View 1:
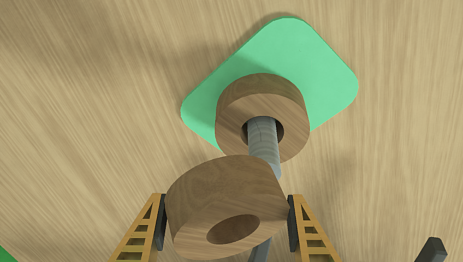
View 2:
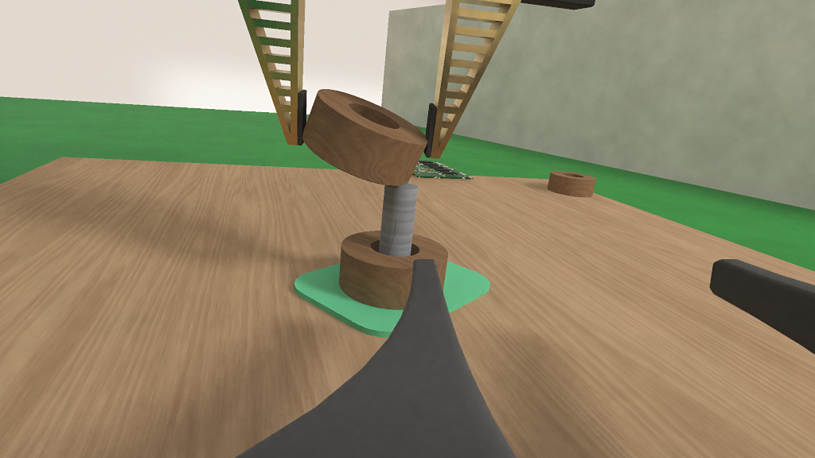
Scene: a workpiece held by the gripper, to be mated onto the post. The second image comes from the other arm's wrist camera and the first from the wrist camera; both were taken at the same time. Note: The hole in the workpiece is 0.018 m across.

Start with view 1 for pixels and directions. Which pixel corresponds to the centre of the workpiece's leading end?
[220, 191]
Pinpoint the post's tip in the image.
[265, 174]
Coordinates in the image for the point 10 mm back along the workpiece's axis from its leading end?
[228, 216]
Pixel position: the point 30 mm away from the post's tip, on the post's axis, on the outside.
[270, 246]
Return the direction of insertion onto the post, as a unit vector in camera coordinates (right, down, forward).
[0.01, -0.64, 0.77]
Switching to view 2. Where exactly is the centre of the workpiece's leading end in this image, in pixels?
[357, 156]
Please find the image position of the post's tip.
[401, 185]
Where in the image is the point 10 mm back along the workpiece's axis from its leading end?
[368, 130]
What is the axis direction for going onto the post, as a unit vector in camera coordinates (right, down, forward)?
[-0.10, 0.95, 0.30]
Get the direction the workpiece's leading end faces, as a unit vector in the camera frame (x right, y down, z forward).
[-0.42, 0.82, 0.39]
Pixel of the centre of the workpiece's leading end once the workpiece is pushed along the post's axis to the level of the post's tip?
[355, 181]
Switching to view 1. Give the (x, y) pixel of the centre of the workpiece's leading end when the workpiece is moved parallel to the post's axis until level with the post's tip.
[221, 173]
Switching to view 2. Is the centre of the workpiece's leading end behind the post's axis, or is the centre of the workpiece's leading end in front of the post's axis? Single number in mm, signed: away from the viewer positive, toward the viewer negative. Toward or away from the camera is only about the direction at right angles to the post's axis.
0
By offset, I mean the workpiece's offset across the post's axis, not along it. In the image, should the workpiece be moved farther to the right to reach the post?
Yes
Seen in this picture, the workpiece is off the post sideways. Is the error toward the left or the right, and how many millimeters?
Toward the left, 16 mm
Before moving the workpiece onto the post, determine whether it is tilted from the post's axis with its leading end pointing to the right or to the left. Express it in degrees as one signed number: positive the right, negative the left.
-18.3
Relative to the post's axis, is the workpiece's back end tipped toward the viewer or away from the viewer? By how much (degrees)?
8.6 degrees toward
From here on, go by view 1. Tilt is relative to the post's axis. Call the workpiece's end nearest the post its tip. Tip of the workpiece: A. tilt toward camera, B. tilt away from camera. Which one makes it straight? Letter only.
B
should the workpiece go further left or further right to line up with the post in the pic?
further right
